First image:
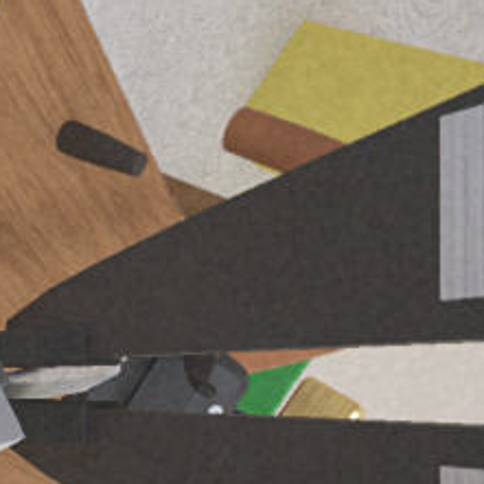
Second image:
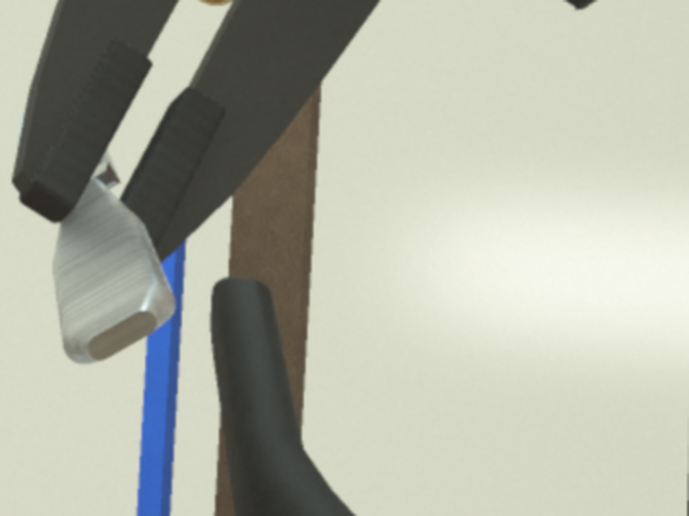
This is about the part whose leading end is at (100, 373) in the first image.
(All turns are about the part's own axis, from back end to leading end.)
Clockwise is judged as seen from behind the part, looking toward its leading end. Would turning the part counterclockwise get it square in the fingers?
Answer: No

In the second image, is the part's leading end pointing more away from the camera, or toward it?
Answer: Toward
